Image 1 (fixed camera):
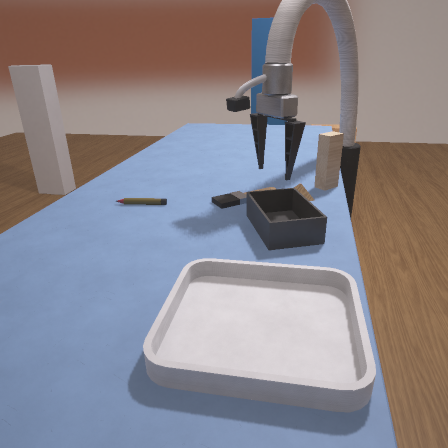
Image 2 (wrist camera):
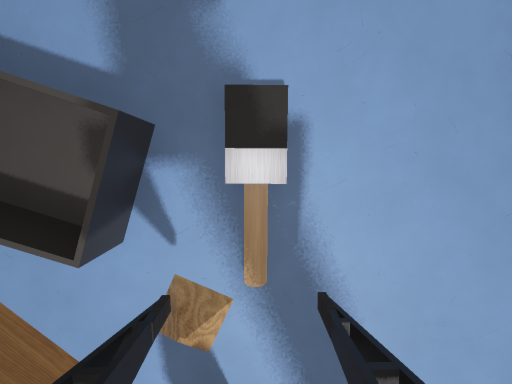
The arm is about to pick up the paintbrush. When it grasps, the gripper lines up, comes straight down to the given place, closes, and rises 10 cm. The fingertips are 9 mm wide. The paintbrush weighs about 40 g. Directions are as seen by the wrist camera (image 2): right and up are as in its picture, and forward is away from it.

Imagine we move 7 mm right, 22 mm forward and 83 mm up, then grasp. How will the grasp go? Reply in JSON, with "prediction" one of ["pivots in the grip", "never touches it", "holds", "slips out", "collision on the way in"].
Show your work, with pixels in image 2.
Open fingertips: [191, 174] and [319, 171]
Their height above the table: 17 mm
Way in: clear.
Between the pads: nothing. They close 4 mm short of it.
Answer: {"prediction": "never touches it"}

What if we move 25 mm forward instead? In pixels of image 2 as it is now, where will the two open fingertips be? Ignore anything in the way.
[183, 287] and [308, 284]

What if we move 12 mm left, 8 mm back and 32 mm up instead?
[146, 256] and [301, 253]
